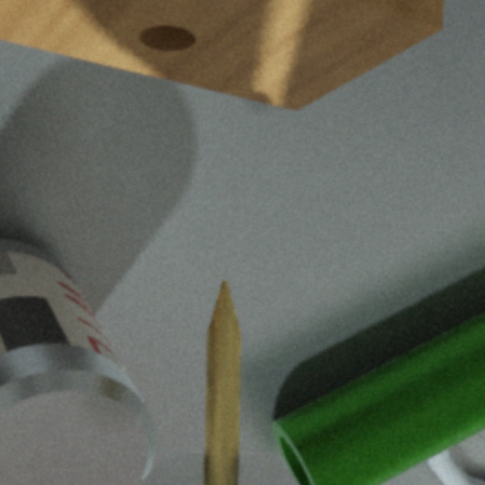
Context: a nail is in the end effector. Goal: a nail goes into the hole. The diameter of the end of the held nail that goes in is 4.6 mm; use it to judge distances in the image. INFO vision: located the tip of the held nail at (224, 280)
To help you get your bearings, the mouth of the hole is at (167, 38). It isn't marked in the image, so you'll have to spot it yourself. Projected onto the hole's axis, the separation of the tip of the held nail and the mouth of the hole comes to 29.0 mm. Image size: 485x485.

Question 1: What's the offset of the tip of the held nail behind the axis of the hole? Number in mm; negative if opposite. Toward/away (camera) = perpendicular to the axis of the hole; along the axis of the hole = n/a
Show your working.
Leading end at (224, 280), hole at (167, 38)
Gap along the axis ≈ 29.0 mm
Pushed straight in, it lands at (228, 56)
Its miss has a component of 15.4 px away from the viewer
Scale that way ≈ 3.45 px/mm
Offset = 15.4 / 3.45 = 4.5 mm
Answer: 4.5
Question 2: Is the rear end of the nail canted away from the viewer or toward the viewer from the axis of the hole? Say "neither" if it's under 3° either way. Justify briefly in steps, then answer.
If it were straight, the nail would be seen about 80° from end-on
It's seen about 80° from end-on
Its rear end leans 80 - 80 = 0°
Answer: neither
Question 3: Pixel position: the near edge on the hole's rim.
(166, 25)
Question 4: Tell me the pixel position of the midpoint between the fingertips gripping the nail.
(222, 464)
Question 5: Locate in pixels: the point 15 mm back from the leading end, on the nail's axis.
(222, 394)
